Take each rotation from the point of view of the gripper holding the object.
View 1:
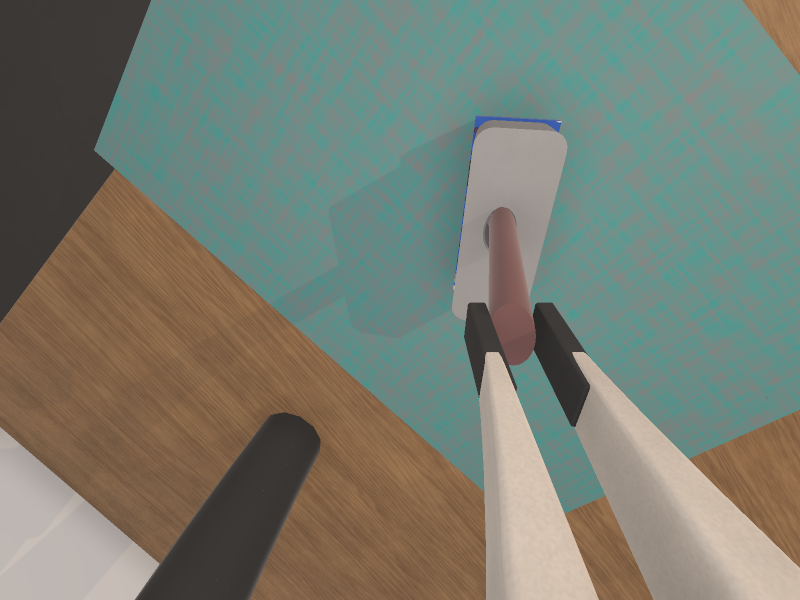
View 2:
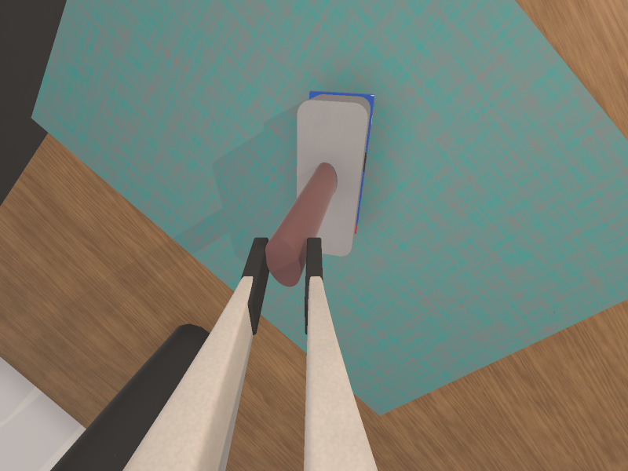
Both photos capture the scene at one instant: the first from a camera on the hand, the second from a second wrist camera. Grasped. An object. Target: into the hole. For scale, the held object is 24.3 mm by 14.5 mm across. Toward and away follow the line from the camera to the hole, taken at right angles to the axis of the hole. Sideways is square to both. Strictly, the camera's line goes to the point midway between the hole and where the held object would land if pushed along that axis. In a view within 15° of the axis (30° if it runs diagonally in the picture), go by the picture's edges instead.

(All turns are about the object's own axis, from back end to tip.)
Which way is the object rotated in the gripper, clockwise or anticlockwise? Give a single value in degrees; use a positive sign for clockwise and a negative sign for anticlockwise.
-11.5
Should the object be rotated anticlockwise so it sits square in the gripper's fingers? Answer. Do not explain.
no
